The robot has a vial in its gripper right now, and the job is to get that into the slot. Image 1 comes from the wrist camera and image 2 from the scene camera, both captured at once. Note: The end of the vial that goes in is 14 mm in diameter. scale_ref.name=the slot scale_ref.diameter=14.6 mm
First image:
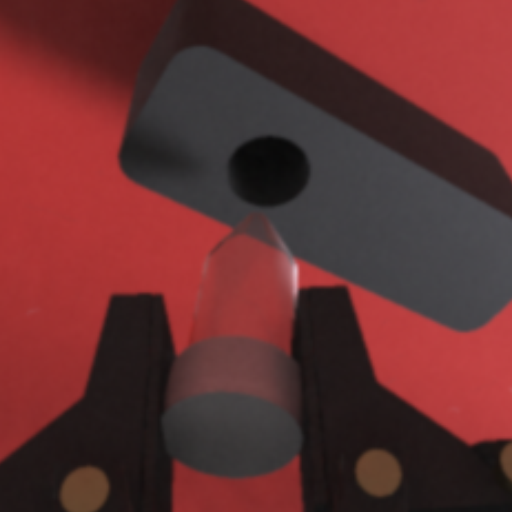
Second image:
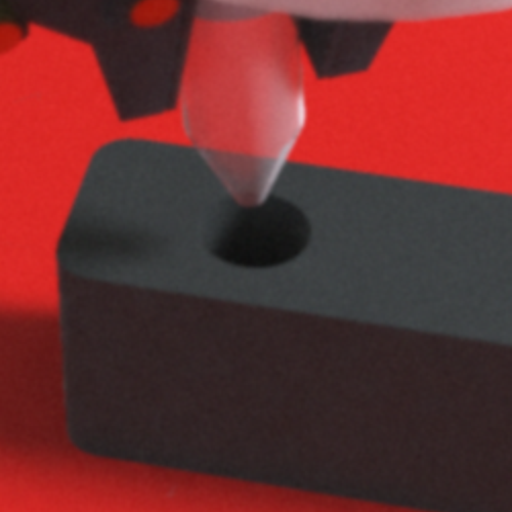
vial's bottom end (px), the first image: (257, 220)
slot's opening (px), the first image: (268, 172)
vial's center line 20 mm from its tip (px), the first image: (246, 307)
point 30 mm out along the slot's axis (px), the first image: (280, 289)
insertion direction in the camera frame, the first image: [-0.08, -0.58, 0.81]
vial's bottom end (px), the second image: (250, 196)
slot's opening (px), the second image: (254, 229)
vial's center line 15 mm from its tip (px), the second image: (242, 101)
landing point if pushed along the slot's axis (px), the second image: (247, 251)
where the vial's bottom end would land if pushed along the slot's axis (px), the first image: (254, 190)

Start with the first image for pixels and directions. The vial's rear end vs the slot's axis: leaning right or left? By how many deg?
6.7° left

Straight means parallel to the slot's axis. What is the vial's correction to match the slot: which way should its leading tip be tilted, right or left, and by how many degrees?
Left, 6.7 degrees

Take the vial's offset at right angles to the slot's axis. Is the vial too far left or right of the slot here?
left

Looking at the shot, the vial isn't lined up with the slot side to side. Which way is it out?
Left

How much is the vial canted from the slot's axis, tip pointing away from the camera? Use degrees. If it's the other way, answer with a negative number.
-1.0

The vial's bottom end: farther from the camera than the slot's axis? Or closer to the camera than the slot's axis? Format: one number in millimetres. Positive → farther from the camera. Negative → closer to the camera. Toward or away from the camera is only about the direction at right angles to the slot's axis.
+3

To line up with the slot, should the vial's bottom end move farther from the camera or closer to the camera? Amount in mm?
3 mm closer
